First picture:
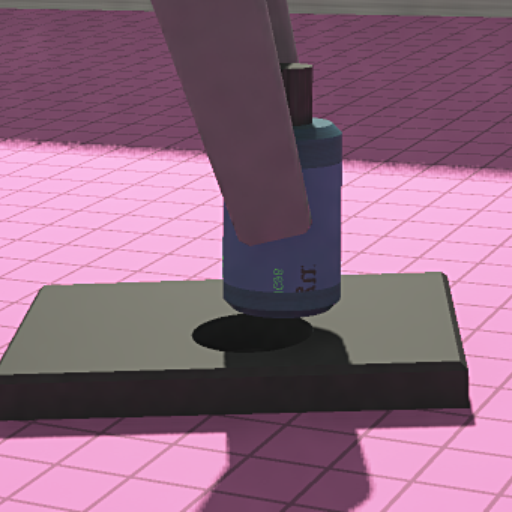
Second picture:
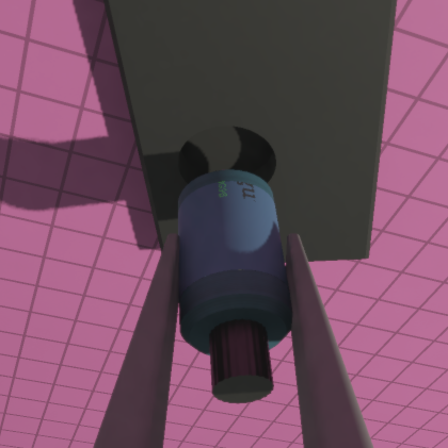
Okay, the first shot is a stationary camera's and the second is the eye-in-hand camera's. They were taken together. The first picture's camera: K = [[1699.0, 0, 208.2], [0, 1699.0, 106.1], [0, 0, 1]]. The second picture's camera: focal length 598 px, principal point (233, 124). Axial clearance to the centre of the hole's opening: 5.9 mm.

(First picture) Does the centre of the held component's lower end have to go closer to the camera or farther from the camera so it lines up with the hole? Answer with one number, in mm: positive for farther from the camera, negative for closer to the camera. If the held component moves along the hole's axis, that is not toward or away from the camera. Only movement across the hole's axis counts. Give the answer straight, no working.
1.2
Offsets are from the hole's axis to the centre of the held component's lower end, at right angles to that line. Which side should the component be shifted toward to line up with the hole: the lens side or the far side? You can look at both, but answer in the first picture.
the far side
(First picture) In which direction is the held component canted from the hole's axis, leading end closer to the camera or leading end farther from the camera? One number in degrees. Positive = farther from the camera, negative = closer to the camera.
-4.1
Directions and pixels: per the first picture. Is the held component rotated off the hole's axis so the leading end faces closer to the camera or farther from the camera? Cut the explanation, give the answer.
Closer
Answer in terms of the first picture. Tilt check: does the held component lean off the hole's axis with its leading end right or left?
Left
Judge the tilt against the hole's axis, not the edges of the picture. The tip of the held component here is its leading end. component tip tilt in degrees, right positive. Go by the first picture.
-3.2
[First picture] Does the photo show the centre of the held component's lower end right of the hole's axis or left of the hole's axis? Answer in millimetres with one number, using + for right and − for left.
6.5
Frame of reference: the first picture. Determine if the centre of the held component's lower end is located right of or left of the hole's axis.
Right
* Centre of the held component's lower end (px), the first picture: (281, 305)
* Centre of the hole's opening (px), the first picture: (252, 332)
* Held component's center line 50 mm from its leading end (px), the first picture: (282, 72)
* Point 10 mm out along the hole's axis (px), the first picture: (250, 287)
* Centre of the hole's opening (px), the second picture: (227, 164)
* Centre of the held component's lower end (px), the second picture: (225, 197)
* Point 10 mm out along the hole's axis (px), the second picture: (226, 190)
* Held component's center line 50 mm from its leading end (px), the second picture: (242, 383)
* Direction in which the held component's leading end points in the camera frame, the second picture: [-0.08, -0.66, 0.75]
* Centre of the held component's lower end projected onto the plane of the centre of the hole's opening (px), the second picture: (225, 181)
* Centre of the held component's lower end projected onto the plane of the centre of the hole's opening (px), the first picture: (282, 332)
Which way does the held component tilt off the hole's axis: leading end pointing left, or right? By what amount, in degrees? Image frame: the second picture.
Left, 4.5°
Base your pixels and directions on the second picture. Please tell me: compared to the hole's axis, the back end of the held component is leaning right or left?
Right
